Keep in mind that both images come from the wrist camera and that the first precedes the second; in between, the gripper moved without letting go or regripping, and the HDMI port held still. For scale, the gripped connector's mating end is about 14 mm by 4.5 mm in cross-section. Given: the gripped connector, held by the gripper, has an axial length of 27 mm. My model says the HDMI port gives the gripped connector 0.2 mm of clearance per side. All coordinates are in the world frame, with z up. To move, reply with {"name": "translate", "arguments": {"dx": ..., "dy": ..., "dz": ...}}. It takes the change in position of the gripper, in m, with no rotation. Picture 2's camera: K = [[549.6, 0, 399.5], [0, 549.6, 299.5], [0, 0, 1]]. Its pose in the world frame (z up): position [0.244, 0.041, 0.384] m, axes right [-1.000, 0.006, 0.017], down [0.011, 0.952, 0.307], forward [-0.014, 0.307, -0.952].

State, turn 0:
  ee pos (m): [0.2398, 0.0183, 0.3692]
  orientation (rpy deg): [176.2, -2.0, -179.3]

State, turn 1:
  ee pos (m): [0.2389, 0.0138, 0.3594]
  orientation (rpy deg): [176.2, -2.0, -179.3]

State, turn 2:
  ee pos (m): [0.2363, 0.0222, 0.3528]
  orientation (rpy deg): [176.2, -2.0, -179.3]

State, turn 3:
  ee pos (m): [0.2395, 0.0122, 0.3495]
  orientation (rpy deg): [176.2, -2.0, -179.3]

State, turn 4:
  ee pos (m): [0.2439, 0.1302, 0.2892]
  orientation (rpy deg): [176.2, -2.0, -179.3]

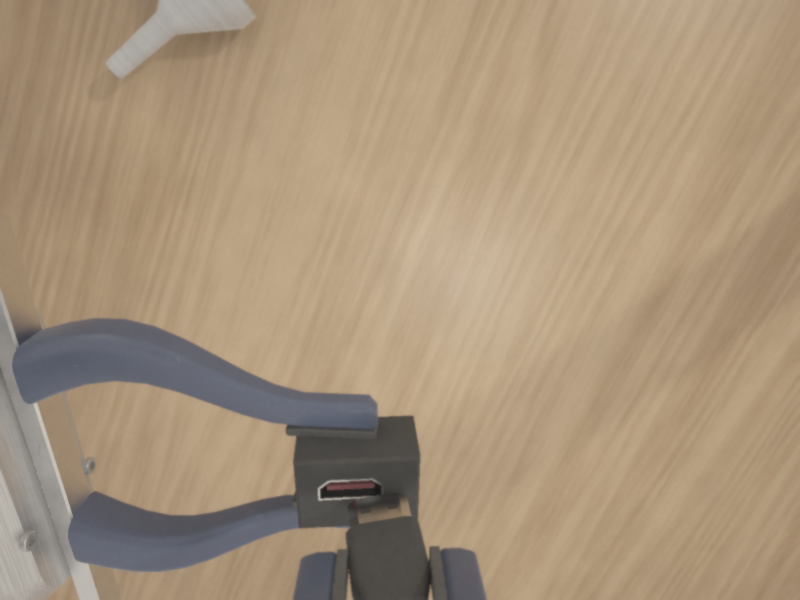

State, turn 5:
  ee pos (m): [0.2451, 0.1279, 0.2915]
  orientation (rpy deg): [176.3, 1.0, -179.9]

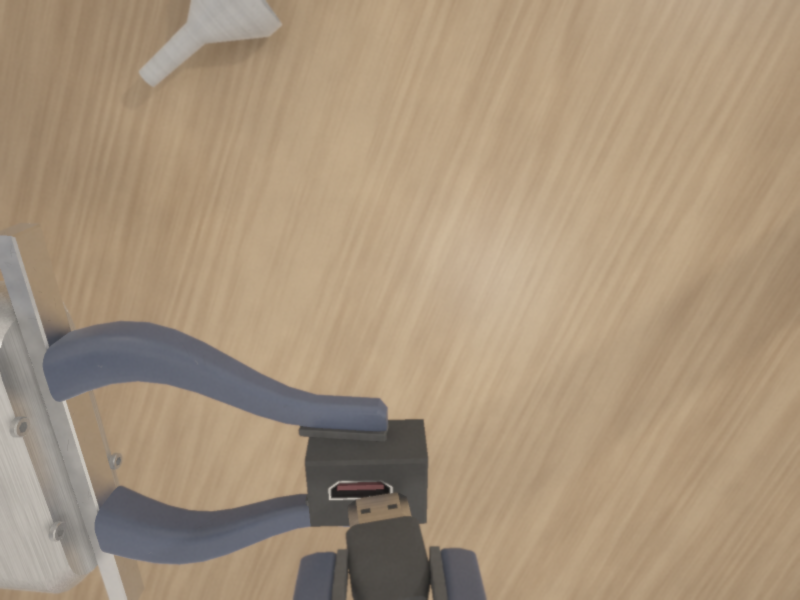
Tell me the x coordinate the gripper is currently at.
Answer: 0.2451
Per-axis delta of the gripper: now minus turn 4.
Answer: [0.0012, -0.0023, 0.0023]
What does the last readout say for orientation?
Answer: [176.3, 1.0, -179.9]
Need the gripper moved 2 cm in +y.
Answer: {"name": "translate", "arguments": {"dx": 0.0000, "dy": 0.0200, "dz": 0.0000}}
